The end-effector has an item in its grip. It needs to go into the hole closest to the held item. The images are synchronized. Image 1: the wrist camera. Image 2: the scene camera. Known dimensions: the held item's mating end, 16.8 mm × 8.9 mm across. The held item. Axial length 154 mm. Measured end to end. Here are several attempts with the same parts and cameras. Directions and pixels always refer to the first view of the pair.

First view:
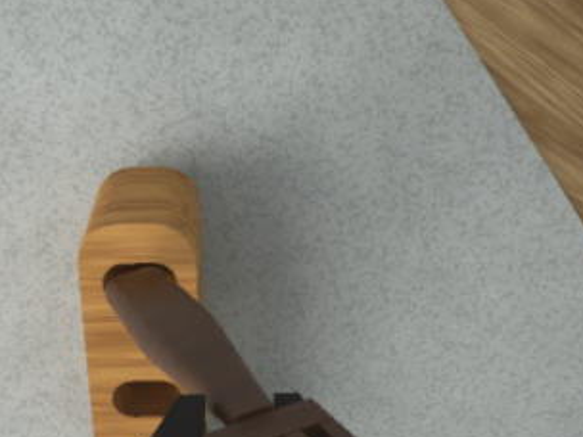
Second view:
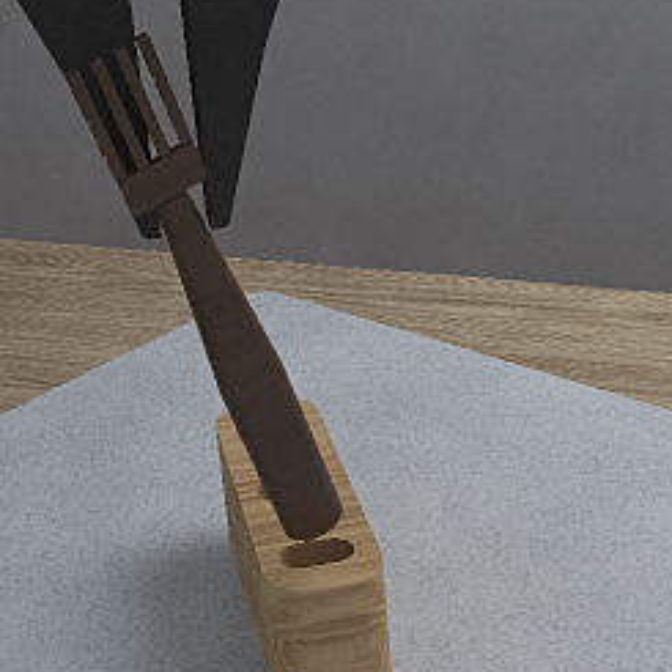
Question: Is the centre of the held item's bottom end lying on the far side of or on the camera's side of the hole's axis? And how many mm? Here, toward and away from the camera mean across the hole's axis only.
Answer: 4.6 mm to the camera's side
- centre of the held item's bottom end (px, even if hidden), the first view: [134, 284]
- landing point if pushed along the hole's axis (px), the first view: [137, 267]
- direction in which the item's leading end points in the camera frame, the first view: [-0.26, -0.18, 0.95]

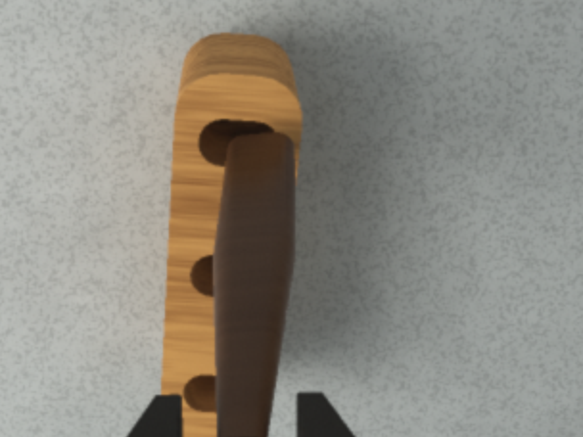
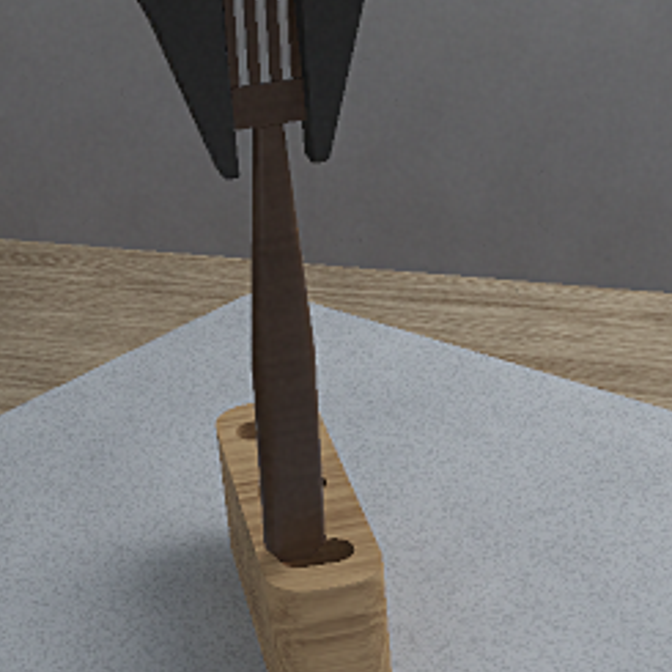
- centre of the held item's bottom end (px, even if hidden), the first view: [261, 143]
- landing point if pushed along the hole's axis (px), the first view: [261, 143]
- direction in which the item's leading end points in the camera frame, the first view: [0.04, -0.52, 0.86]

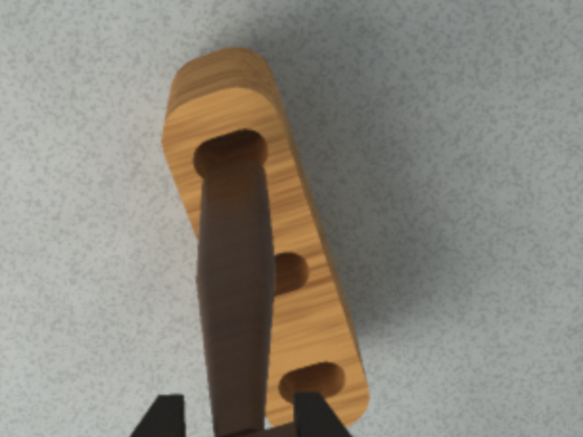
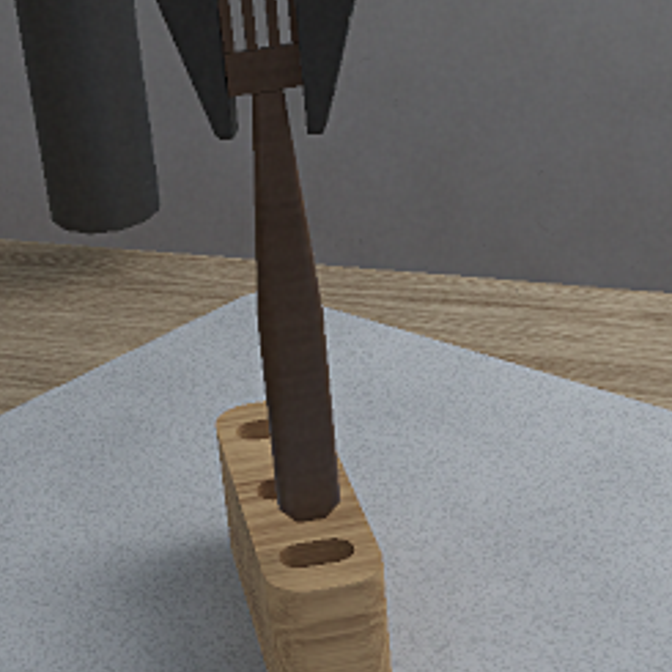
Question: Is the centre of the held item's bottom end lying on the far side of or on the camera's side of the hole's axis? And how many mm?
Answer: 1.5 mm to the far side
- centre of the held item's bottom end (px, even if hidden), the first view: [233, 175]
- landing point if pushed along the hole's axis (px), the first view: [233, 161]
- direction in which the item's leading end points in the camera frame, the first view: [-0.01, -0.44, 0.90]

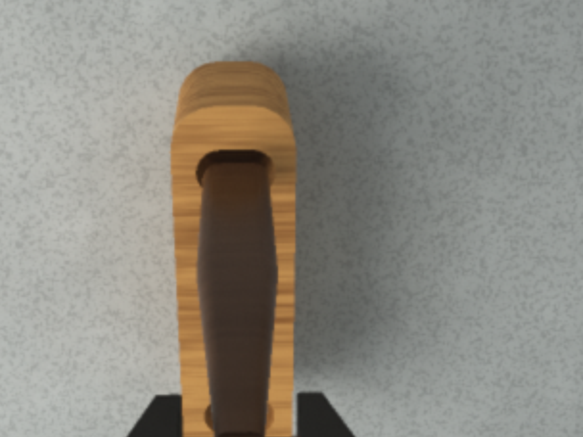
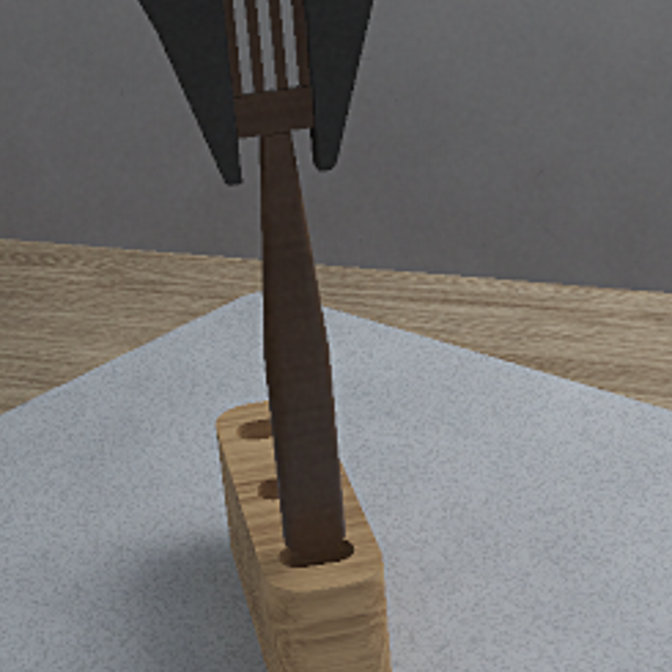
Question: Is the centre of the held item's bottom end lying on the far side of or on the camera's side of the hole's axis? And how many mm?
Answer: 0.0 mm
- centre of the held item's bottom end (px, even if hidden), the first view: [235, 174]
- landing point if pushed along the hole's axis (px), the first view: [235, 173]
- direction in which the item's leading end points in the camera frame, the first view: [-0.01, -0.45, 0.89]

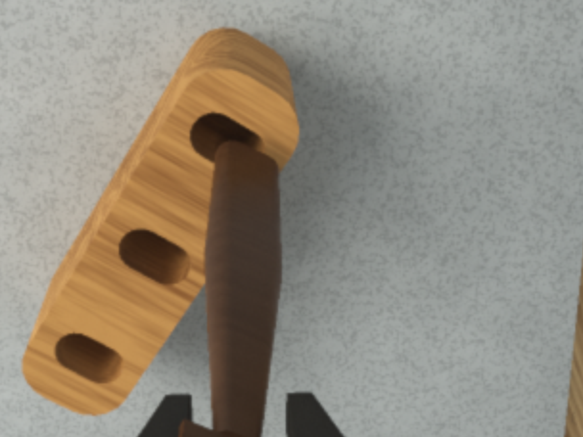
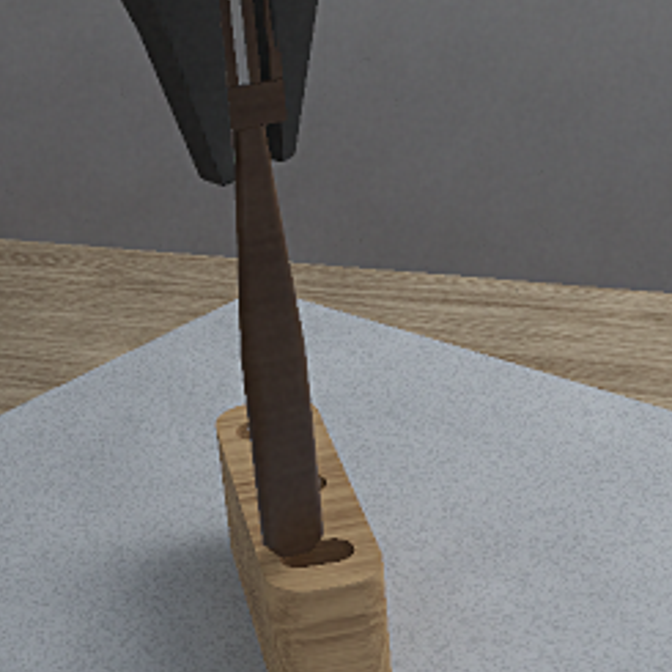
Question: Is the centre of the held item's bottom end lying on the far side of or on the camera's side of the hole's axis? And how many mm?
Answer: 3.0 mm to the far side
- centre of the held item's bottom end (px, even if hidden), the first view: [247, 158]
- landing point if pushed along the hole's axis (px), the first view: [247, 155]
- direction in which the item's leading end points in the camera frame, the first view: [0.02, -0.48, 0.87]
